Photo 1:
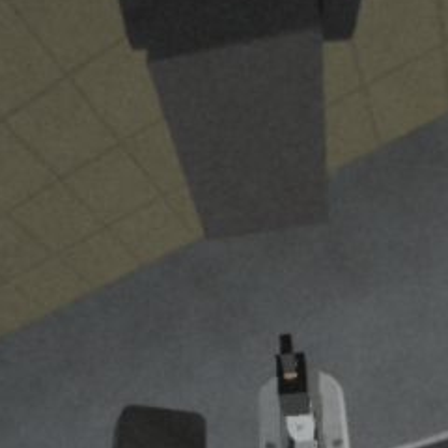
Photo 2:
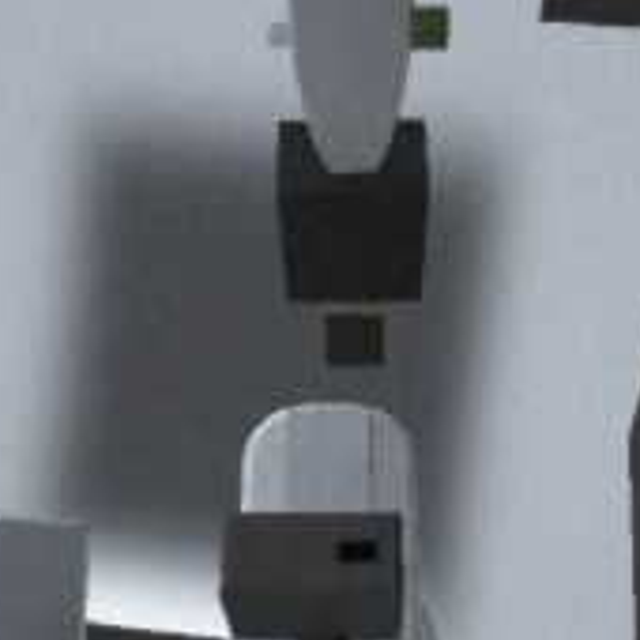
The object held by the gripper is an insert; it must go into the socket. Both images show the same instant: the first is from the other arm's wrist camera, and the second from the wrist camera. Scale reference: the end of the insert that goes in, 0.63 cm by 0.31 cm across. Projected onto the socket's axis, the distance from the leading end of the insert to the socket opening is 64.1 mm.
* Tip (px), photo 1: (285, 344)
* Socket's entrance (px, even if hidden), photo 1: (260, 120)
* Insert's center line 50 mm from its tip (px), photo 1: (300, 418)
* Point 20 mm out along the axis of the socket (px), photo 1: (276, 218)
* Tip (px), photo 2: (354, 356)
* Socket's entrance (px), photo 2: (357, 552)
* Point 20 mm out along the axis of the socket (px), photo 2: (357, 501)
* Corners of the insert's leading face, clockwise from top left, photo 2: (327, 345), (382, 344), (382, 367), (326, 368)
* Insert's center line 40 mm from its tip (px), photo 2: (351, 84)
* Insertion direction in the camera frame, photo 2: [0.04, 0.51, 0.86]
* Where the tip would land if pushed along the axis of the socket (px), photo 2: (357, 566)
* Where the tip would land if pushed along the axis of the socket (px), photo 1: (243, 123)
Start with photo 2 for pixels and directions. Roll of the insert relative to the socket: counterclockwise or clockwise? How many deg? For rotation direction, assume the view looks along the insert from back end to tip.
0.0°
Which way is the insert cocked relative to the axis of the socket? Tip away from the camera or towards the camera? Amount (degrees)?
0.0°
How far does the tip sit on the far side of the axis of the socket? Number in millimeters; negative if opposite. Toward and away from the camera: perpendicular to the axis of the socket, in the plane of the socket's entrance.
-2.6
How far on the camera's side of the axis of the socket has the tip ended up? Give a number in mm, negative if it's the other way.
2.6
